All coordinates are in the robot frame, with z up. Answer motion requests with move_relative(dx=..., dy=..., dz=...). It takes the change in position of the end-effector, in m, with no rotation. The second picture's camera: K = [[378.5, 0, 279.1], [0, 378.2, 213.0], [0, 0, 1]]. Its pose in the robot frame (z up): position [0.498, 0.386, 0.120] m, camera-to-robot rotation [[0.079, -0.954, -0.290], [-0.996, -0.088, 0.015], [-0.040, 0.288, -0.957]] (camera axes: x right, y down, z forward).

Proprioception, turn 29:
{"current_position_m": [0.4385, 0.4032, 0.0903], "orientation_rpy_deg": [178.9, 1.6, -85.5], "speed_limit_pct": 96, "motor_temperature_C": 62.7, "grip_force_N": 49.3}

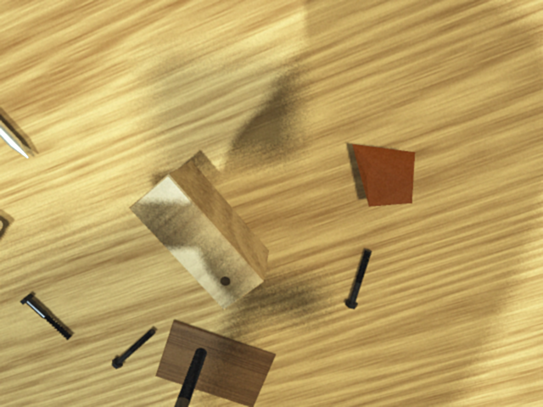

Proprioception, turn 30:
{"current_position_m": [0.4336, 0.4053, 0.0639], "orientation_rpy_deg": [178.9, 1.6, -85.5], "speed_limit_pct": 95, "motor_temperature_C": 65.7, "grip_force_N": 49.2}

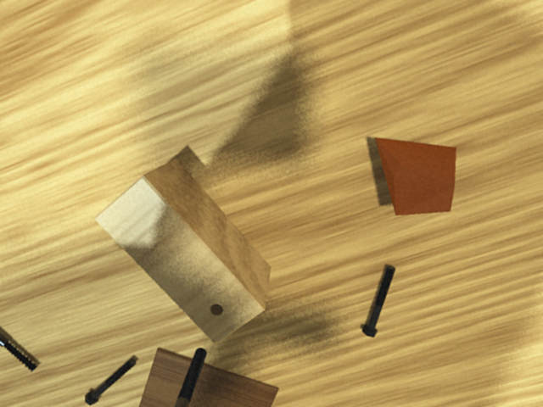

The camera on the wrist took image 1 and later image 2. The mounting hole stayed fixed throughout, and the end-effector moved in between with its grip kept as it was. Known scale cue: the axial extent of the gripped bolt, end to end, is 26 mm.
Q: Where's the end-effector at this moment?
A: [0.4336, 0.4053, 0.0639]
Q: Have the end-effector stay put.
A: move_relative(dx=0.0000, dy=0.0000, dz=0.0000)
